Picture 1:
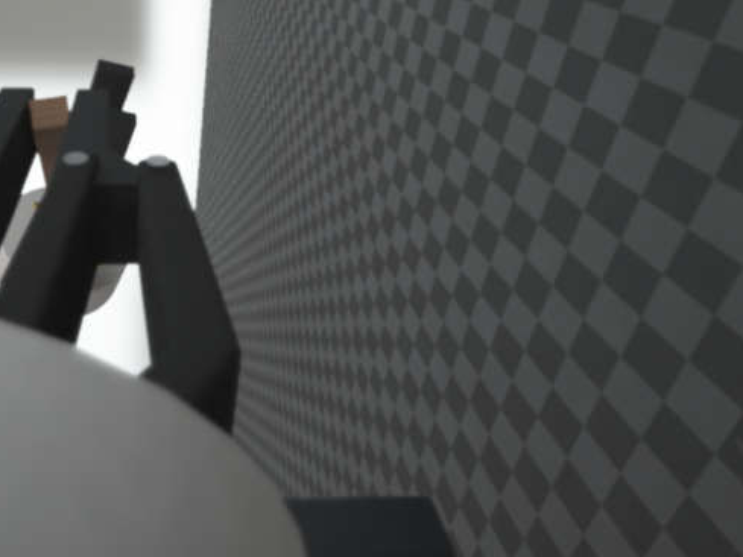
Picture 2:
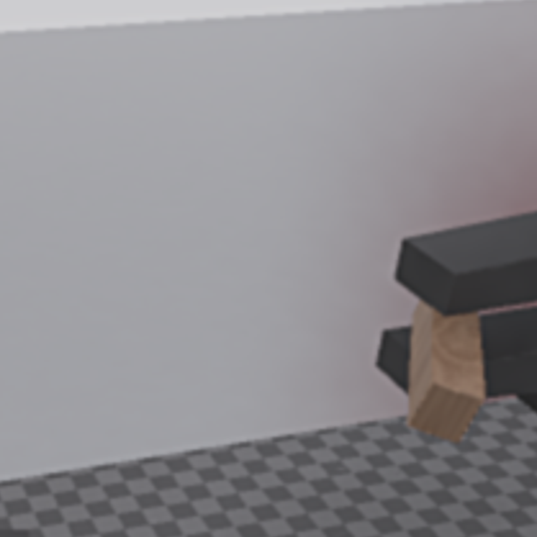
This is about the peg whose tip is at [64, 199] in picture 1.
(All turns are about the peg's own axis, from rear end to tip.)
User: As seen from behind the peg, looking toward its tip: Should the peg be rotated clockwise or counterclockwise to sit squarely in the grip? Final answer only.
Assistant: Clockwise
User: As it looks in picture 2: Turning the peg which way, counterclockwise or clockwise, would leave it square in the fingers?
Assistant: Counterclockwise
